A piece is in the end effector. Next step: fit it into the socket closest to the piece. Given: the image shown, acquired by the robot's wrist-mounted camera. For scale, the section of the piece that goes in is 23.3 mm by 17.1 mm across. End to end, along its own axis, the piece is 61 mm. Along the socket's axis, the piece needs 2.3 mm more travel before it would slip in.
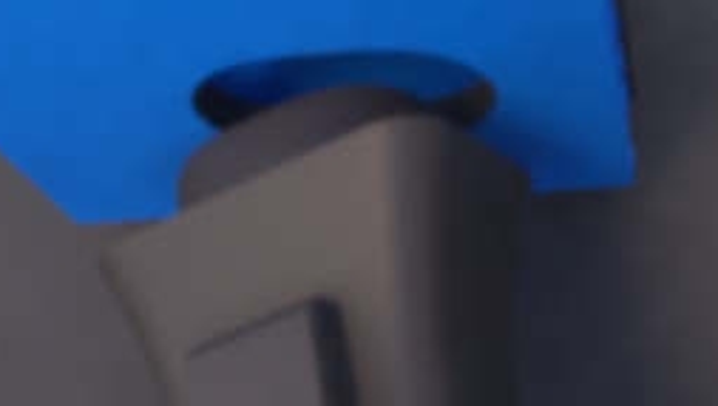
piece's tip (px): (308, 147)
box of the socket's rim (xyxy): [192, 49, 497, 148]
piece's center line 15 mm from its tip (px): (335, 326)
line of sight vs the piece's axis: 65 deg
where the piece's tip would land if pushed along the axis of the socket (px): (309, 120)
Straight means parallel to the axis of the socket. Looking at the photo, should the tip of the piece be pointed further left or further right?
It should be pointed further right.
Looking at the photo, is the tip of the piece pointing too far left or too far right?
It's pointing too far left.
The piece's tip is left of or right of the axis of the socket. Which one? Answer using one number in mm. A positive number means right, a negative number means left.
-2.9
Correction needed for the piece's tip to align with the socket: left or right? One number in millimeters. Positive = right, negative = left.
2.9
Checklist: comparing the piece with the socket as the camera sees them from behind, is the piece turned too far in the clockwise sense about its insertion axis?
No
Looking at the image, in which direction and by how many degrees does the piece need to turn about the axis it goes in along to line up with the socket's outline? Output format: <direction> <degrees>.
clockwise 20
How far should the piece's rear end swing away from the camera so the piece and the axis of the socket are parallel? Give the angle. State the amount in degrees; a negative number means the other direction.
4
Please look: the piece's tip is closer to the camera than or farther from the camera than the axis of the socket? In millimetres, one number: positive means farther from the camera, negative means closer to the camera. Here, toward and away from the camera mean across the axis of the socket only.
4.0
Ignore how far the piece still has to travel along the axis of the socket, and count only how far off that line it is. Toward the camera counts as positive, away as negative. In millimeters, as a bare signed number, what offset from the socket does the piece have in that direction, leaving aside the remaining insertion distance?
-4.0
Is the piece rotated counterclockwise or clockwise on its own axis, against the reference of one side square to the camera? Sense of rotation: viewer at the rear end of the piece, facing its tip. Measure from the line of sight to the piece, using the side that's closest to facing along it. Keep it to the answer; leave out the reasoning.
counterclockwise
